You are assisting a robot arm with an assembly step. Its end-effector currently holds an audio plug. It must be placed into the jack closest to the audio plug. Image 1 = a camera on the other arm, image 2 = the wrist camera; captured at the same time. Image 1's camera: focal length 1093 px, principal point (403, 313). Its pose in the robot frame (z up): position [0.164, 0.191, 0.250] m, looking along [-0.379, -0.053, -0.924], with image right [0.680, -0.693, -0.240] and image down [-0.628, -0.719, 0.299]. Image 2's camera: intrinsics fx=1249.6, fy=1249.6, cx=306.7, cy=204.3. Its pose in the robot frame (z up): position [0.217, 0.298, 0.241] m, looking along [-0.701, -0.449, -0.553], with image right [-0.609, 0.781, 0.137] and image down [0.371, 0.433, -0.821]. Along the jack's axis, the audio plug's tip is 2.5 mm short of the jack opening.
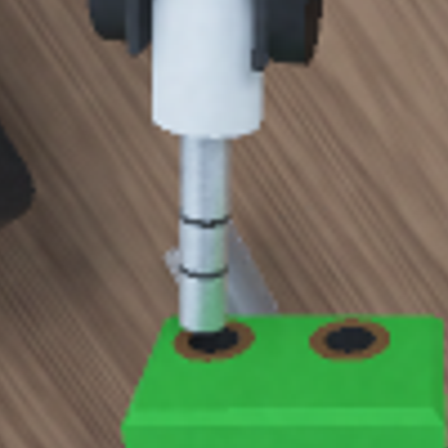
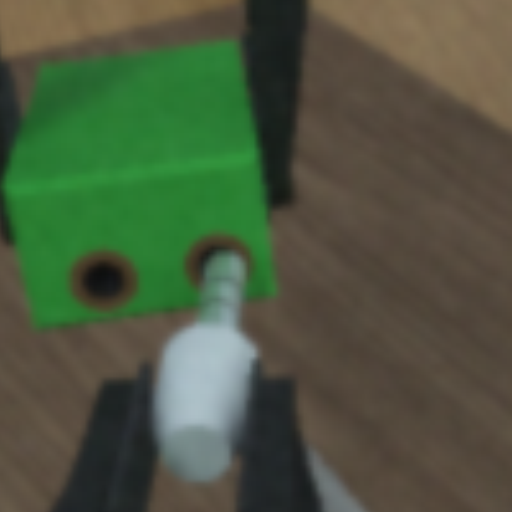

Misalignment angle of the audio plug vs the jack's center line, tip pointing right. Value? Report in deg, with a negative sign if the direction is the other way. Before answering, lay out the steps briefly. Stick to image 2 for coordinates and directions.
Tip at (226, 267)
50 mm back along its center line: (196, 449)
If it were straight, that would be at (243, 439)
The difference has a component of 47.9 px left
At about 7.99 px/mm, that's 47.9 / 7.99 = 6.0 mm
Its rear end leans asin(6.0 / 50) = 7° that way, so its tip points right
=> 7
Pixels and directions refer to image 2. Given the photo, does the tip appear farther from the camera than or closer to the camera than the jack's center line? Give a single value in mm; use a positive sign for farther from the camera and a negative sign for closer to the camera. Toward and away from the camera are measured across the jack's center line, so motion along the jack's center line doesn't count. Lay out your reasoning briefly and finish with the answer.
Image 2: tip at (226, 267), jack at (218, 264)
Image 1: tip at (202, 326), jack at (214, 340)
Let g be the gap along the axis, d the offset away from image 2's camera, and s the offset to the right in image 2
s ≈ 1.2 mm
In image 2 it looks 0.5 mm out along the axis: 0.43 g + 0.9 d - 0.01 s = 0.5
In image 1 it looks 2.0 mm out along the axis: 0.86 g + 0.49 d + 0.14 s = 2.0
Solving: g = 2.5 mm, d = -0.6 mm
=> -0.6
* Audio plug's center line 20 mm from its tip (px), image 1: (205, 192)
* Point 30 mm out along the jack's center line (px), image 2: (226, 355)
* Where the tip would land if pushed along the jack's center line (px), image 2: (225, 260)
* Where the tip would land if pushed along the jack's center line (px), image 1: (204, 342)
